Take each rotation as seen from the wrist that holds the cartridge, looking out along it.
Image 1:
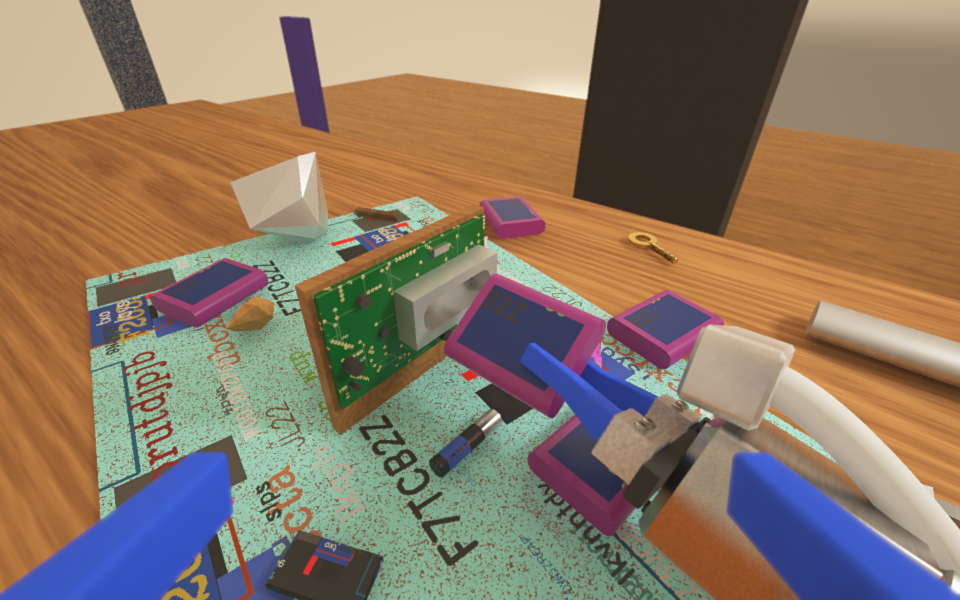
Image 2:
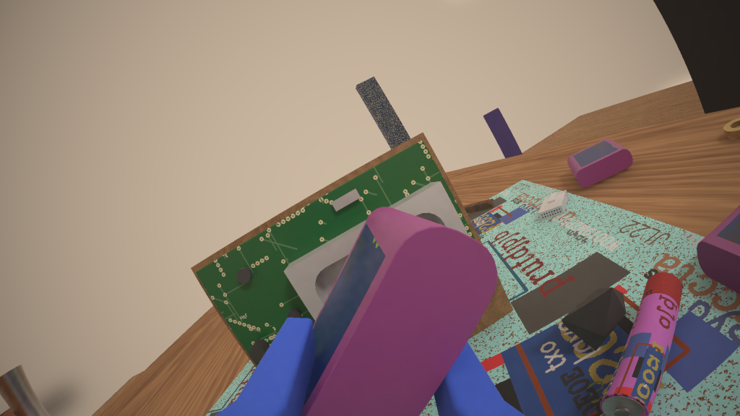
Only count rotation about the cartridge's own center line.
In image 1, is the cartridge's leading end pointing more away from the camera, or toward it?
Away

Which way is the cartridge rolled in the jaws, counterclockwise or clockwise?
Clockwise

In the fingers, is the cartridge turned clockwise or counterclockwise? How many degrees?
Clockwise, 27°
